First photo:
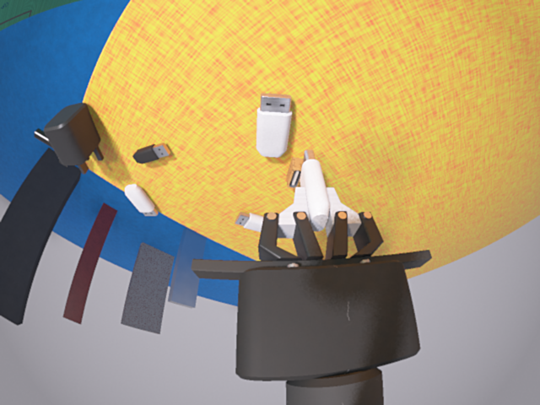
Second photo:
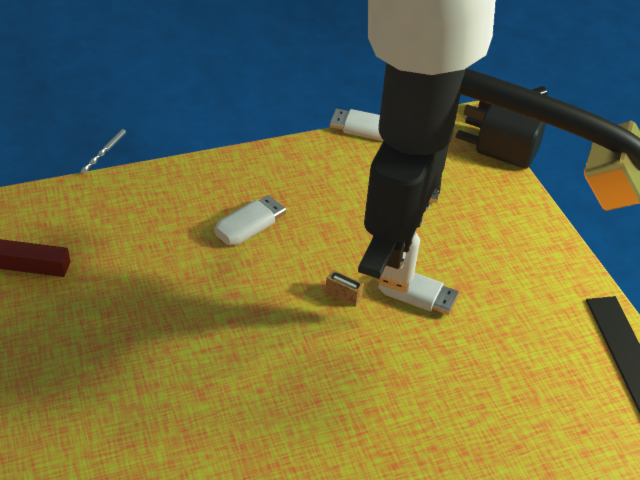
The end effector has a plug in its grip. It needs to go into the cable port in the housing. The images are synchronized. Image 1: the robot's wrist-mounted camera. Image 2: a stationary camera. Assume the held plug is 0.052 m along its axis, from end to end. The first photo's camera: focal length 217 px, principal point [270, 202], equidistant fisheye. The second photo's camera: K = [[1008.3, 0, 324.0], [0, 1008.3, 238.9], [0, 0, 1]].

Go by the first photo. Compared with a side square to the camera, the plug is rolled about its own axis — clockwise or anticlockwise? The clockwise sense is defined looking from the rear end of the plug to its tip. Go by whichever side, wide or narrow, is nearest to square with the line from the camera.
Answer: Clockwise
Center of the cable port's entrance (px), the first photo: [295, 179]
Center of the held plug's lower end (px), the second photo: [393, 285]
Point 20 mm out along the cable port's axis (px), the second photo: [347, 259]
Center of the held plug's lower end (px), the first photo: [307, 161]
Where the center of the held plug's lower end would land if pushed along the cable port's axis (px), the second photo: [390, 300]
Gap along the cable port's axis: 15 mm
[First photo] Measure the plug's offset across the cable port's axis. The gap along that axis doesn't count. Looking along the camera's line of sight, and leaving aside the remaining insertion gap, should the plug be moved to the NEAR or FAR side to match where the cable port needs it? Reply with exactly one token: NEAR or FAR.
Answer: FAR
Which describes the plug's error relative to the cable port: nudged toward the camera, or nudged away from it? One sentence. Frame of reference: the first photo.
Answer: It's nudged toward the camera.
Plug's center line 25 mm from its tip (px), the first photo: [312, 187]
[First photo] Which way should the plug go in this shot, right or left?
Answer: It should go left.
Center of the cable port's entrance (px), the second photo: [345, 280]
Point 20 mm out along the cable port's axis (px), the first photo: [296, 197]
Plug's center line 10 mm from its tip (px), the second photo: [394, 275]
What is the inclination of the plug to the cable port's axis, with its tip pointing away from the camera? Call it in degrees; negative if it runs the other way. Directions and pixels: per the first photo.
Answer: 0
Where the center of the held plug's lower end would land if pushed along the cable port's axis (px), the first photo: [305, 148]
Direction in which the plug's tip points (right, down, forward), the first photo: [-0.01, -0.79, 0.62]
